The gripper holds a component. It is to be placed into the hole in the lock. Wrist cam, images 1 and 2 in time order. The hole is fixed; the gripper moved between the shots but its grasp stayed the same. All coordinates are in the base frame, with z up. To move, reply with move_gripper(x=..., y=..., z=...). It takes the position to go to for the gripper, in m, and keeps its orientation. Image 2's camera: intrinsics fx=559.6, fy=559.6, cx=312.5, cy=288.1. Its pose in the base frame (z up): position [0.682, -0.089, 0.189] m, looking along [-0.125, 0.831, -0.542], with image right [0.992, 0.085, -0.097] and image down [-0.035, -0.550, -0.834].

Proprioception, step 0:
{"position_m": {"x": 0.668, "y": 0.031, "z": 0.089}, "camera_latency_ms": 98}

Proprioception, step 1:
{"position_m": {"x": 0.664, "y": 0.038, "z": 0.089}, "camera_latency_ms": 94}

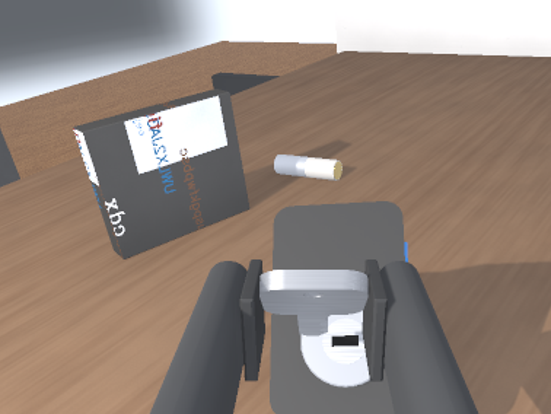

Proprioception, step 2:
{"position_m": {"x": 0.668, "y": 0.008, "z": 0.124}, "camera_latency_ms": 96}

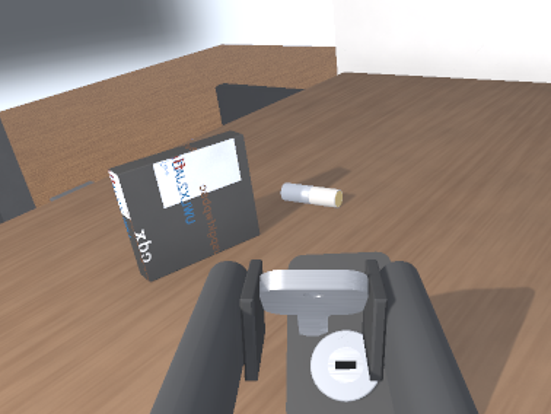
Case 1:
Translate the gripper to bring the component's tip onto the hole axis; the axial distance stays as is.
move_gripper(x=0.672, y=0.008, z=0.124)
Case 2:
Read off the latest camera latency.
96 ms
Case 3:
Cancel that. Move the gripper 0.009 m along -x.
move_gripper(x=0.659, y=0.008, z=0.124)
